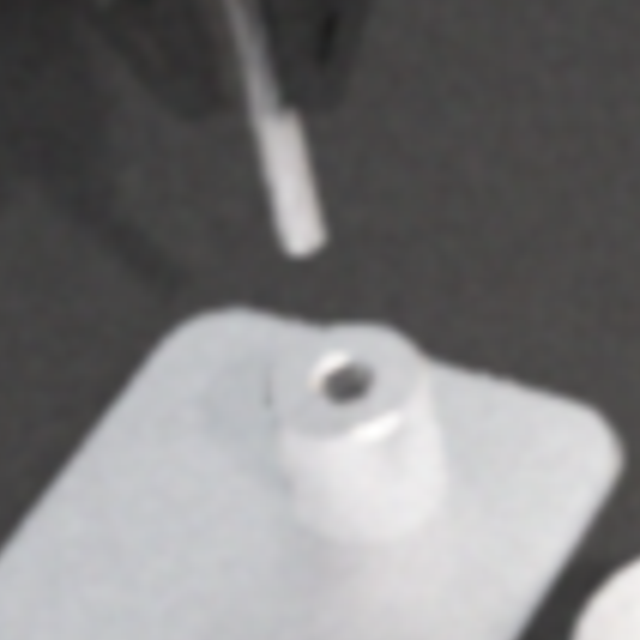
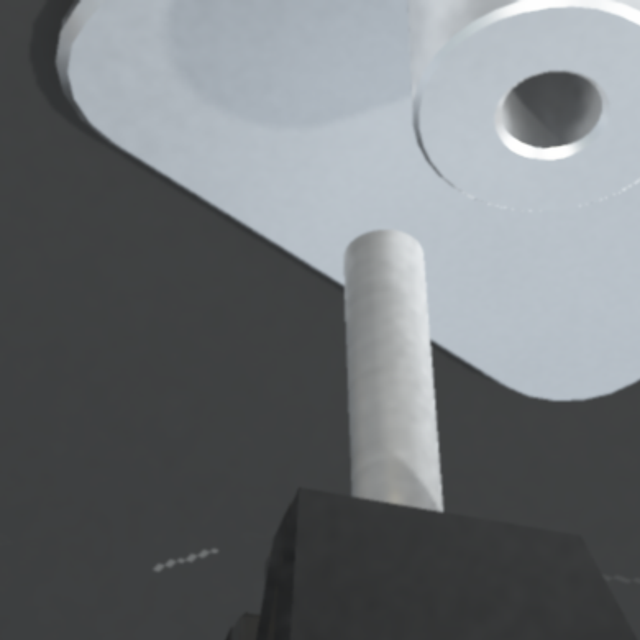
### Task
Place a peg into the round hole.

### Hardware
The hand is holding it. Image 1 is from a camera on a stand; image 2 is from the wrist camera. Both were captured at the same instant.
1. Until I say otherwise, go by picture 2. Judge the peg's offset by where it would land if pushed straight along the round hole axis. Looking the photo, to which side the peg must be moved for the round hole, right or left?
Right

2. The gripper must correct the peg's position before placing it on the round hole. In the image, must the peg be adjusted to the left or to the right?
To the right
